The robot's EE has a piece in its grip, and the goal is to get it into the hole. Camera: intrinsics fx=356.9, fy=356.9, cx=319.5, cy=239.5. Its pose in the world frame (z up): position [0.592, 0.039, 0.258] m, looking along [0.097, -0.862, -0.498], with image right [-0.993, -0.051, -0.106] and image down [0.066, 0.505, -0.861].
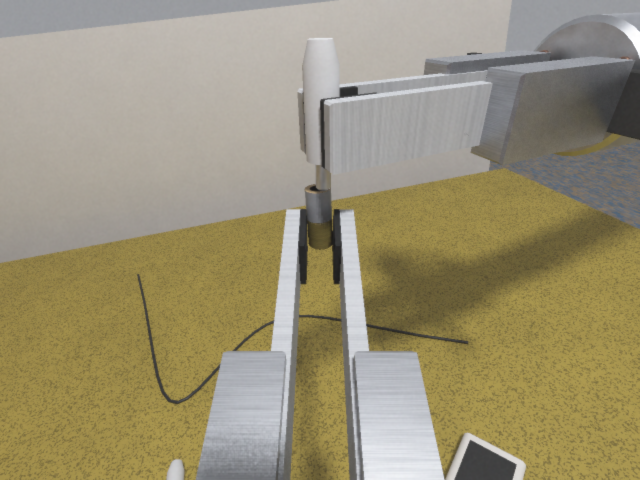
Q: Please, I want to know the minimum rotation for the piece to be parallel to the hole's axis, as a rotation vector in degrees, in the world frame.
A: [3, 2, 0]
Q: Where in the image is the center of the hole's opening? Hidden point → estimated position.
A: (317, 188)
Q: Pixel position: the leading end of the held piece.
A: (323, 188)
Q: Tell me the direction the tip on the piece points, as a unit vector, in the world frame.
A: [0.08, -0.04, -1.00]
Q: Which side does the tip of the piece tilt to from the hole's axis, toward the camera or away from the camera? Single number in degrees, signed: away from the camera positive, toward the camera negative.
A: 3
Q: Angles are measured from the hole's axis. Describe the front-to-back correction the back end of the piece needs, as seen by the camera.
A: Leaning away from the camera
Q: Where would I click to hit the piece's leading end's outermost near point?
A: (323, 190)
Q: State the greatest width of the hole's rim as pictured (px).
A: 17 px
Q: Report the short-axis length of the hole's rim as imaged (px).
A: 6 px
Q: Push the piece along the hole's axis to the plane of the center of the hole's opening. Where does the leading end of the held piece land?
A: (323, 192)
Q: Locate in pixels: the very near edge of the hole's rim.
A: (317, 191)
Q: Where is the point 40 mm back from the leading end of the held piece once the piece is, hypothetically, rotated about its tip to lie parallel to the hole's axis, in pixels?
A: (317, 65)
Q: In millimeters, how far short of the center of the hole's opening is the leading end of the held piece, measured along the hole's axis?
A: 1.4 mm
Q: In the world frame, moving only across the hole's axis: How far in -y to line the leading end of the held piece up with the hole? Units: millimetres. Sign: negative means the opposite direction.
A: 3.9
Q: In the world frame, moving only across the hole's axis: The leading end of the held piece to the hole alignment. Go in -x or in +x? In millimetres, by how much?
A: +x, 2.4 mm
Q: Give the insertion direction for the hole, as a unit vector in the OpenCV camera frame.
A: [0.05, 0.87, 0.49]
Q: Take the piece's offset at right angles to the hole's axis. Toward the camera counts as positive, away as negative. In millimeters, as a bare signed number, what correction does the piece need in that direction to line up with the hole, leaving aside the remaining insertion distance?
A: -4.1
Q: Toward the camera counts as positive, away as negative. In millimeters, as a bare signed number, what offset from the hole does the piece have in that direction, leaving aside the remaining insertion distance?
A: 4.1
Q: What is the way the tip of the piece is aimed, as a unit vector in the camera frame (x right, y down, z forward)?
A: [0.02, 0.84, 0.54]
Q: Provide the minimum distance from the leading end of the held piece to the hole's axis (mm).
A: 4.6 mm
